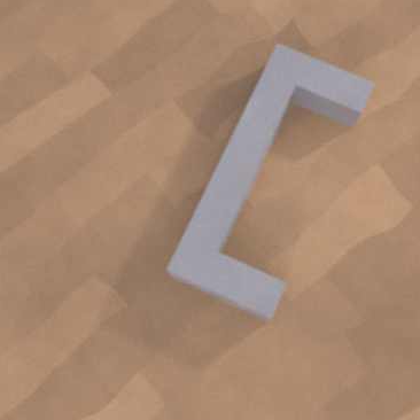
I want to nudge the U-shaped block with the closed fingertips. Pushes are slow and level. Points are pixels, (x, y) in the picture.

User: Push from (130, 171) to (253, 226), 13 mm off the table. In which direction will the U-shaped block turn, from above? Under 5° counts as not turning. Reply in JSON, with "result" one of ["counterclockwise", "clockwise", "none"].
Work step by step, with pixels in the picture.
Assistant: In the picture, it goes mostly right.
The center of mass is at (257, 172).
The push's line passes below the center of mass.
Pushing right, below the center of mass, turns it counterclockwise.
Answer: {"result": "counterclockwise"}
